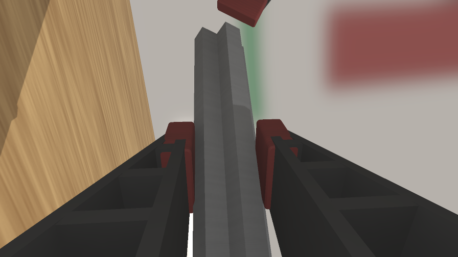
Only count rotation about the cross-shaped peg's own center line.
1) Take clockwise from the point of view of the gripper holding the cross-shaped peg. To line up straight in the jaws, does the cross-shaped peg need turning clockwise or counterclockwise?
Counterclockwise

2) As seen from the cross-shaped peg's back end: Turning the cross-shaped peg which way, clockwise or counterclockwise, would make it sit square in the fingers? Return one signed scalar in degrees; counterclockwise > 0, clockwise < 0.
30.5
